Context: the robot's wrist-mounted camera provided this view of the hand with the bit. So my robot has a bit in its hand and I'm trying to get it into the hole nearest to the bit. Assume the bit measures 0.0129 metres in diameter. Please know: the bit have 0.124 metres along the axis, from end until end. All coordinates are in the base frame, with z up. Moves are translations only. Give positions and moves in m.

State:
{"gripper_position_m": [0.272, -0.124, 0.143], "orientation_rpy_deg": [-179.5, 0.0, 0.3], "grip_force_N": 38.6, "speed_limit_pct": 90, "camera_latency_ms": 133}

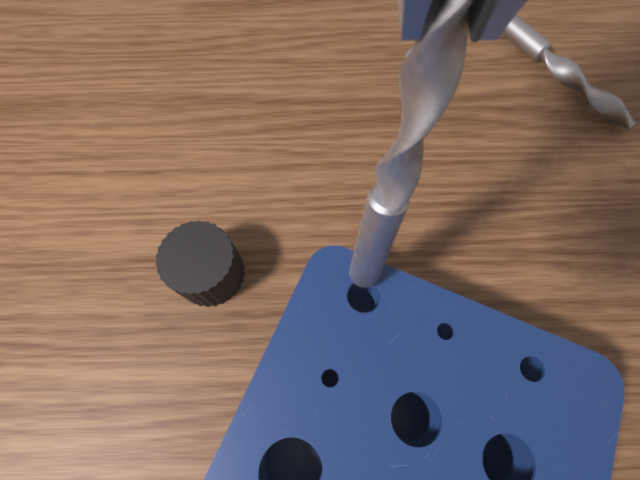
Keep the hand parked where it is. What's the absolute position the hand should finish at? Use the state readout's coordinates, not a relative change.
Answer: [0.272, -0.124, 0.143]
